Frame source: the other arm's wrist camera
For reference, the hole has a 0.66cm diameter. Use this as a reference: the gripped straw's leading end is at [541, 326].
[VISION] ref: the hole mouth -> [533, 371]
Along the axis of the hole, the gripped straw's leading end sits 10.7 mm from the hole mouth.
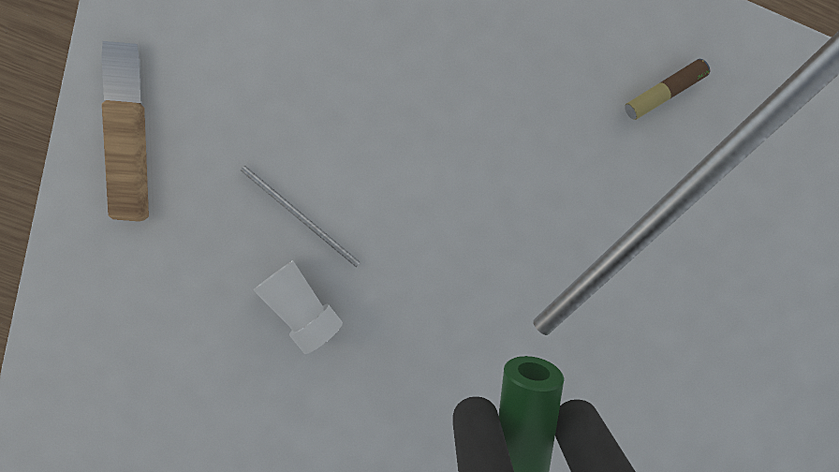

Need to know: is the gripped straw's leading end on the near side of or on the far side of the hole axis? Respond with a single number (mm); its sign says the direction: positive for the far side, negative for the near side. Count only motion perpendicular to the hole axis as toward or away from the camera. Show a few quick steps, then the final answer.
Tip at [541, 326], hole at [533, 371]
Gap along the axis ≈ 10.7 mm
Pushed straight in, it lands at [534, 373]
Its miss has a component of 1.6 px to the near side
Scale that way ≈ 2.64 px/mm
Offset = 1.6 / 2.64 = 0.6 mm
So: -0.6
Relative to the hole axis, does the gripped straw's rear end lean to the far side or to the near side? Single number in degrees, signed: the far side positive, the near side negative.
-8
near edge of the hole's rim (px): [532, 380]
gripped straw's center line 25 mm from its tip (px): [634, 240]
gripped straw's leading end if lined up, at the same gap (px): [540, 325]
